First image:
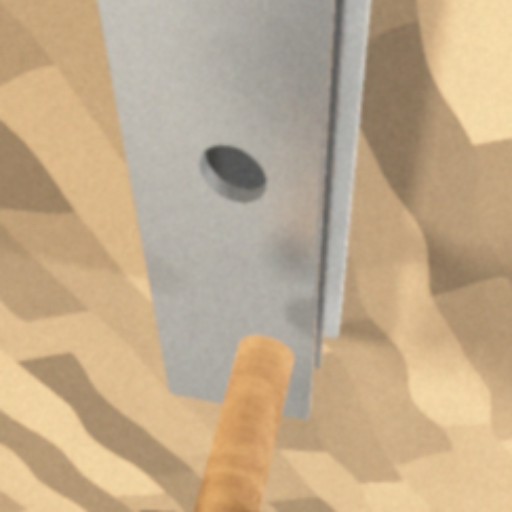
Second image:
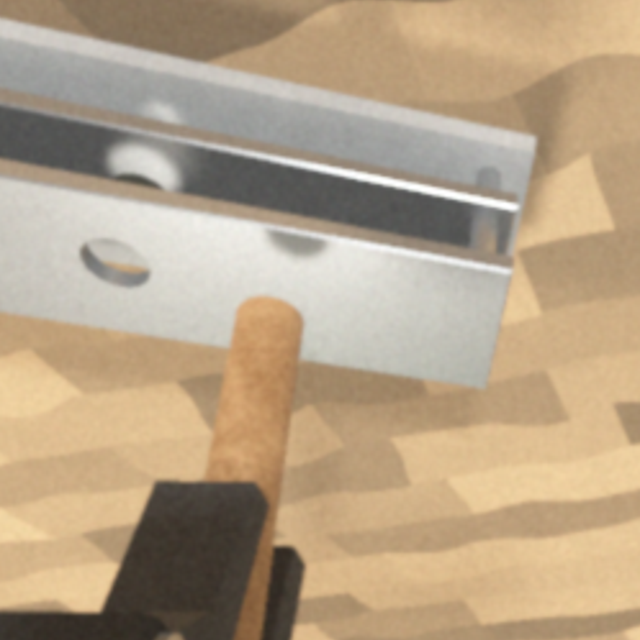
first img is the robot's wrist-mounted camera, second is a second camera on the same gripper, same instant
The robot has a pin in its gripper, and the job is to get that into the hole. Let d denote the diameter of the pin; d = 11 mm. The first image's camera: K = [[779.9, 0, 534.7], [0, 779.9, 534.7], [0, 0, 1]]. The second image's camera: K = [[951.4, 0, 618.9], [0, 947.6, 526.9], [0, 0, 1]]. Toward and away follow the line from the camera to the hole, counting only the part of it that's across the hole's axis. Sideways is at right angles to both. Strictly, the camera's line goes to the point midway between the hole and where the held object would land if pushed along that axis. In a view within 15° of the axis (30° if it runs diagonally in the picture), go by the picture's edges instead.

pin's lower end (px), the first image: (266, 353)
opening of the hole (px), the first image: (233, 174)
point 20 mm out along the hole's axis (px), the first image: (206, 250)
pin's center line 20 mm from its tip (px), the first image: (246, 434)
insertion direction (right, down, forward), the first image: [0.03, -0.86, 0.50]
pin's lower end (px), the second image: (270, 319)
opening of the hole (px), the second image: (115, 263)
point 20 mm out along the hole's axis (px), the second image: (83, 346)
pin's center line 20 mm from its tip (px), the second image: (255, 411)
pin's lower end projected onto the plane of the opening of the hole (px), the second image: (285, 260)
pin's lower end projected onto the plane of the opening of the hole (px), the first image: (280, 302)
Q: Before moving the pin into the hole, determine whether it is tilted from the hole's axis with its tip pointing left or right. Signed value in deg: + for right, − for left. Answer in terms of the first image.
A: -1
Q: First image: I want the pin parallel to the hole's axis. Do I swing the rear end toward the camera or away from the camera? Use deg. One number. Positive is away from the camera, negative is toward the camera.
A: -3
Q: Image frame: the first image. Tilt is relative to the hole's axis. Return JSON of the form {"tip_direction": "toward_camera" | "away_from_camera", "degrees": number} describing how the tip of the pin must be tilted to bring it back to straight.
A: {"tip_direction": "away_from_camera", "degrees": 3}
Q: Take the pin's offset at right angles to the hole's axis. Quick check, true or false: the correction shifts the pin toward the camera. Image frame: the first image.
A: True
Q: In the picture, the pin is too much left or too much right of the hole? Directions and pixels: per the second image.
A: Too much right
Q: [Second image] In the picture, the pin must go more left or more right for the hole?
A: More left
